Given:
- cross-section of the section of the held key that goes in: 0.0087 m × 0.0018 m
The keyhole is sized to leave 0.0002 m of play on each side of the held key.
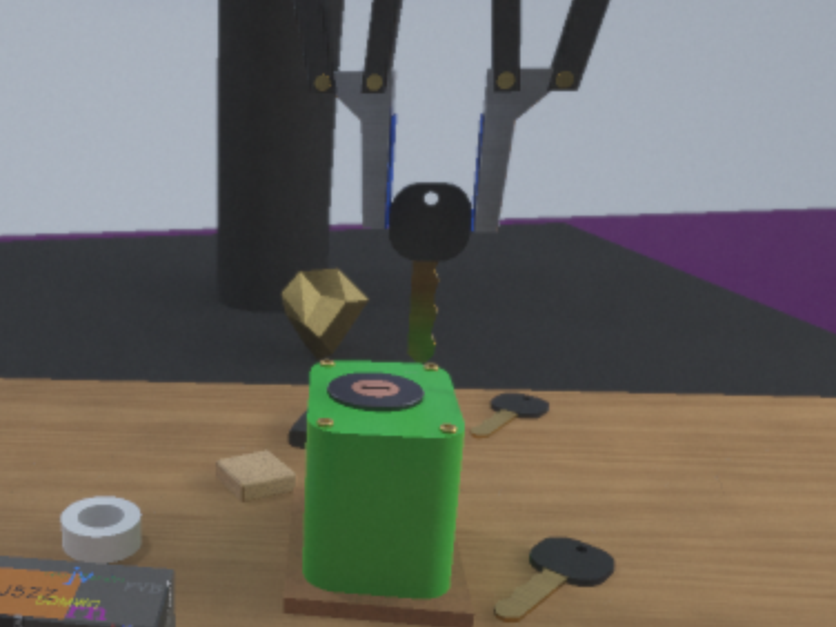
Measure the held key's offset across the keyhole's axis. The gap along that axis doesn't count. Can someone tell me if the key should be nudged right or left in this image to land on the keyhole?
It should be nudged left.
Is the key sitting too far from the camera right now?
Yes
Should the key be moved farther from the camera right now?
No
